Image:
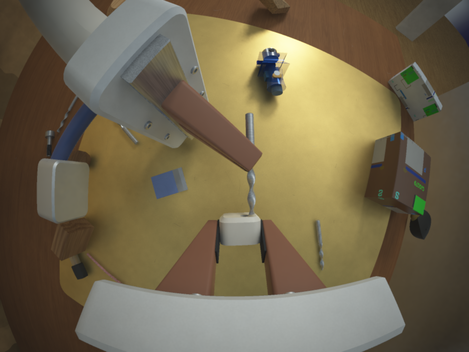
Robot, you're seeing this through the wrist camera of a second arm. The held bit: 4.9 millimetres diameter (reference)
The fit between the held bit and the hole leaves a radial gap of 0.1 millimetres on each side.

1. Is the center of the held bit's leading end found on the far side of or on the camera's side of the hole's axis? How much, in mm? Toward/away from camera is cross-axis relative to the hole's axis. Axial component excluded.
Unclear from this view: probably between 10 mm to the camera's side and 2 mm to the far side. I'd look again from closer, or from another side.

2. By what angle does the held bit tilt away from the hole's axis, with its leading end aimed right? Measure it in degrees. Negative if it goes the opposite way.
0

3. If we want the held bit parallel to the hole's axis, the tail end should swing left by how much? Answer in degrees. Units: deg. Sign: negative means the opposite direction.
0
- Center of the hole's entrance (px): (244, 215)
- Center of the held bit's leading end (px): (251, 214)
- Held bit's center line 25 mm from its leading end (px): (251, 170)
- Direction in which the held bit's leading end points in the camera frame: [0.02, 1.00, 0.02]
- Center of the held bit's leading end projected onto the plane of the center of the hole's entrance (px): (251, 216)
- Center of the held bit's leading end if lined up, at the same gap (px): (244, 213)
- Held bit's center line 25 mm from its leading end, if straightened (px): (251, 170)
